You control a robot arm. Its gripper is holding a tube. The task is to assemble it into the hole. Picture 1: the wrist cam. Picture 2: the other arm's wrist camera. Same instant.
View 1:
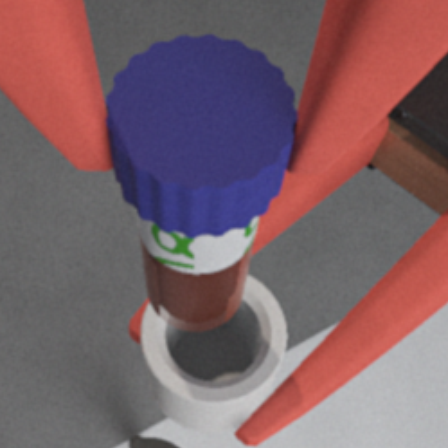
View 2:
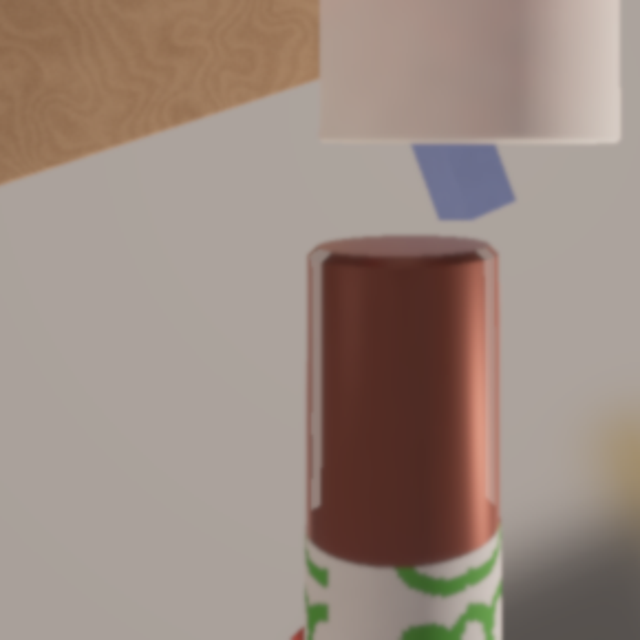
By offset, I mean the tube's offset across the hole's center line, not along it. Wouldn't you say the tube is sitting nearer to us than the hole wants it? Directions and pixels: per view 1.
No
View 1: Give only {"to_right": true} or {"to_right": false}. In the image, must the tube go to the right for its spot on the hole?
{"to_right": true}
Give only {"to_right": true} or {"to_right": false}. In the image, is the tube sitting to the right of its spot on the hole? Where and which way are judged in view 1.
{"to_right": false}
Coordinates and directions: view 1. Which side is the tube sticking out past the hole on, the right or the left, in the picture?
left
